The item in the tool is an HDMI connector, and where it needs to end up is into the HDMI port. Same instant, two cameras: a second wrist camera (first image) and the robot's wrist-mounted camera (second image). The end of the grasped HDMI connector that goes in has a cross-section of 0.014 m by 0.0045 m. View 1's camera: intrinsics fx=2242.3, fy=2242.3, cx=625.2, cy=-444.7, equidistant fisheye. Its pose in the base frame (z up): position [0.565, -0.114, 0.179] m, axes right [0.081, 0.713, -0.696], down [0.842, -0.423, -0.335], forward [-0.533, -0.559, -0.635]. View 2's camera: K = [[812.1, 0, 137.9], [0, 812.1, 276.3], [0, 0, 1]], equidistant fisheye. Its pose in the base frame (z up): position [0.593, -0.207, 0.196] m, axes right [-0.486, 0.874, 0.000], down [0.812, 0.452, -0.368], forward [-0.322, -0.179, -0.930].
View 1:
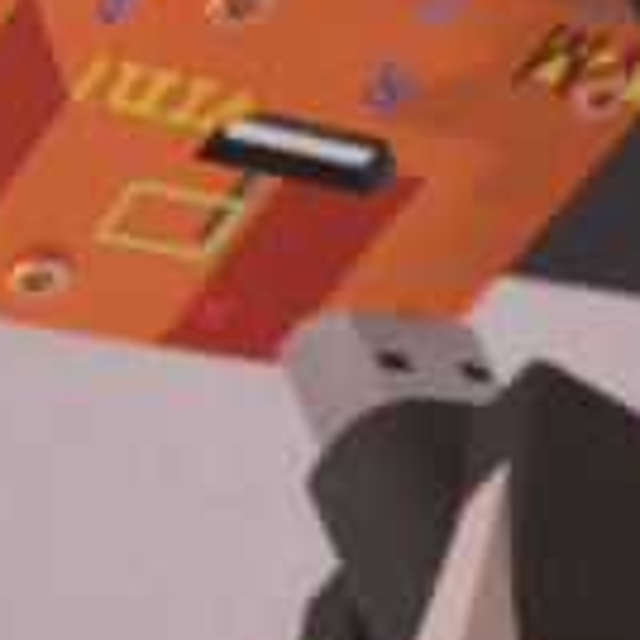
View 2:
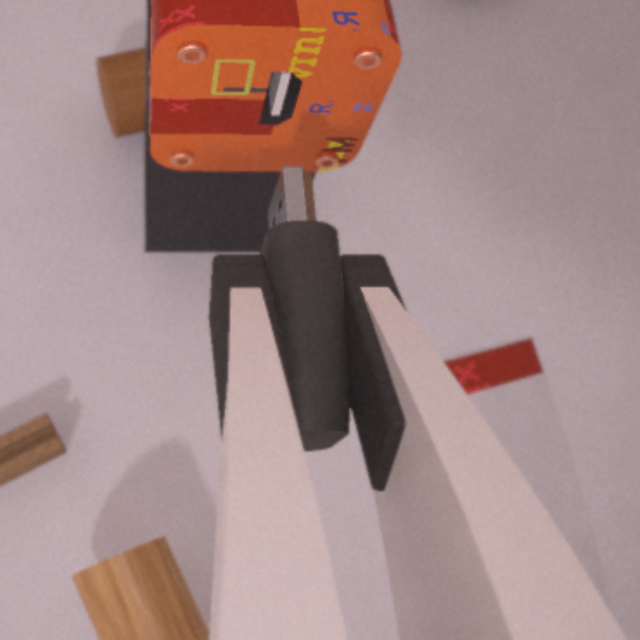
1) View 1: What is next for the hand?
It's lined up and straight, so push it straight in.
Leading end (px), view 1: [388, 337]
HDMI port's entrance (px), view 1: [305, 152]
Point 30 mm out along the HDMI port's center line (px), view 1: [482, 525]
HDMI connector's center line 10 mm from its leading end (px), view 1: [450, 467]
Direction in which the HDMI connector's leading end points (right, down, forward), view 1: [-0.42, -0.53, 0.74]
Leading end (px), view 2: [290, 189]
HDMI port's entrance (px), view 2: [281, 99]
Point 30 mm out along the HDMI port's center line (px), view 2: [297, 281]
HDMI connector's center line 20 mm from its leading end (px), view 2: [300, 320]
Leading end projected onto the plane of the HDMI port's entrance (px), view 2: [281, 99]
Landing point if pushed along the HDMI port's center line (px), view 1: [302, 151]
